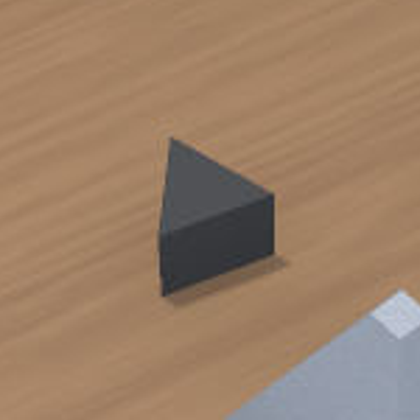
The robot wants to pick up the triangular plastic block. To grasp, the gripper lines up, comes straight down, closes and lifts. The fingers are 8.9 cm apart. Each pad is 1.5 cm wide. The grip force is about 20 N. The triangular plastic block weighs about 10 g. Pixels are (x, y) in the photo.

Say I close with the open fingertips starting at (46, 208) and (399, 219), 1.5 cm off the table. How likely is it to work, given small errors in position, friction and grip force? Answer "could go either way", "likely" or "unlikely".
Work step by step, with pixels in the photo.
Way in: clear.
The fingers overlap it by 1.1 cm from their tips.
Width at the pads: 2.7 cm
Once gripped, the pads press on it head-on.
Weight: about 10 g
Center of mass: (201, 219), 0.3 cm horizontally from the middle of where it's gripped
The pads can hold that.
Answer: likely
